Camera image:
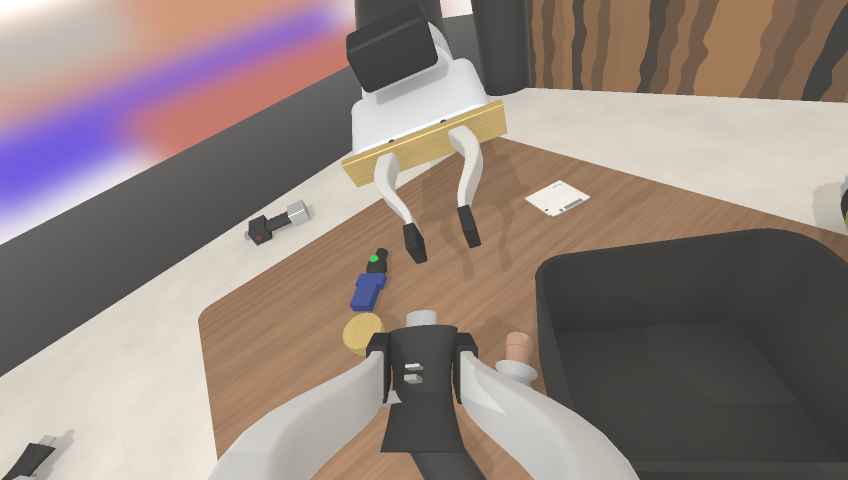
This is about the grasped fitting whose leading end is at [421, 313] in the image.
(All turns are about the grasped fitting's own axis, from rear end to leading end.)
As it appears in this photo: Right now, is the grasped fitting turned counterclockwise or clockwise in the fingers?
Counterclockwise
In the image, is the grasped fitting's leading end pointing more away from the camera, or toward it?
Away
